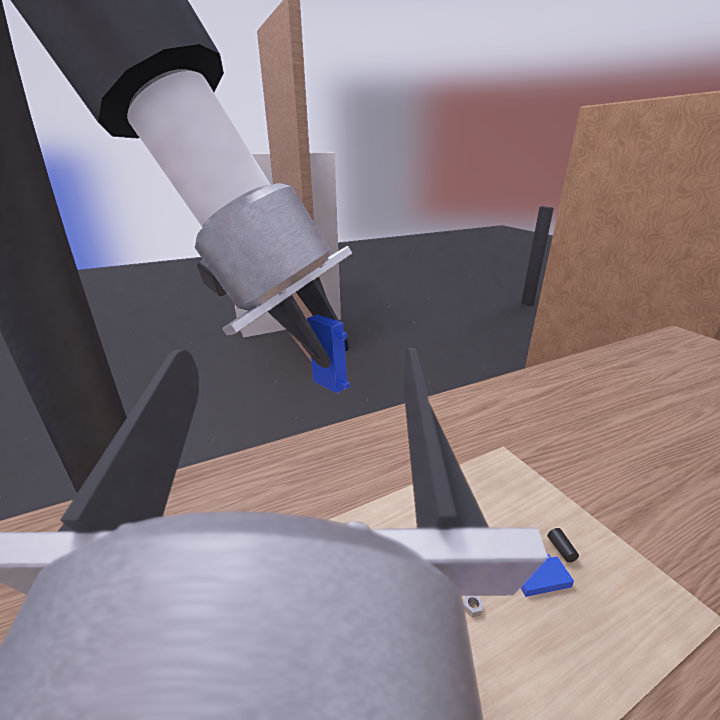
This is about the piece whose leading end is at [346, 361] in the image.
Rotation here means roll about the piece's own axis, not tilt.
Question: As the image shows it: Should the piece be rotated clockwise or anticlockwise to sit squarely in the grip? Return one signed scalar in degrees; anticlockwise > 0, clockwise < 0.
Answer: 17
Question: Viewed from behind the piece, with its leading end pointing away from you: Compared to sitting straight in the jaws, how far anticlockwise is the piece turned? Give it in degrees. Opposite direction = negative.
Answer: 17
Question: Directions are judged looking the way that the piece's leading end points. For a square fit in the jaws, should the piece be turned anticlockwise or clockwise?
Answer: clockwise
